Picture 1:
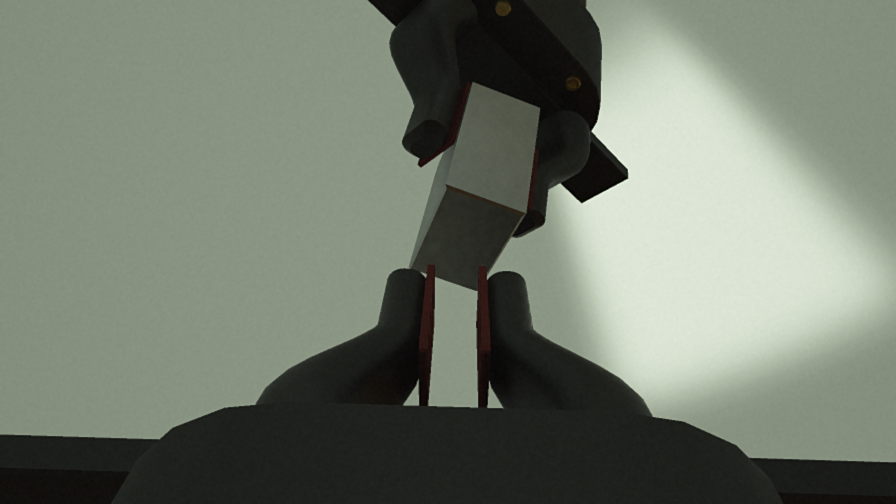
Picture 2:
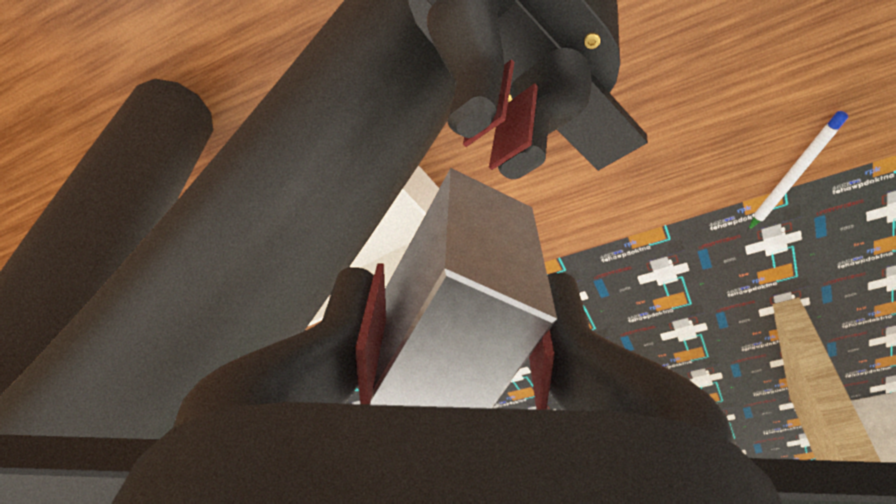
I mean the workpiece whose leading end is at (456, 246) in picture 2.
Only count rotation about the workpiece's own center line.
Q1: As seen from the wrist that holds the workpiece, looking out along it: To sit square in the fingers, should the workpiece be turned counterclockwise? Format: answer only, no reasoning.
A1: Yes
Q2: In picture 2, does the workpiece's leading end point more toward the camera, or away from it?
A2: Away
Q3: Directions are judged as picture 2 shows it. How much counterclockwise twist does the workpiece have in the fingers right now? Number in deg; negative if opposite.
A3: -26.0
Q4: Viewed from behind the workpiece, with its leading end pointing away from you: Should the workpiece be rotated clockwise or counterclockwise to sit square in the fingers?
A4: Counterclockwise
